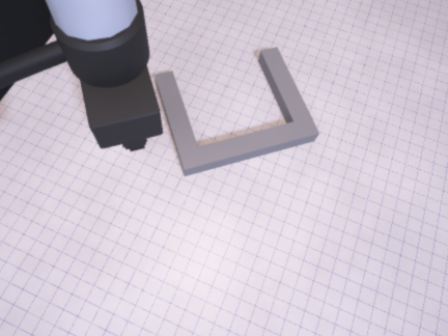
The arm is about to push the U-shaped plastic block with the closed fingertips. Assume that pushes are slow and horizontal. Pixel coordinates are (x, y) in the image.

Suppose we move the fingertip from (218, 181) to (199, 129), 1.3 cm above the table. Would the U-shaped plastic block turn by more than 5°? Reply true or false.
true
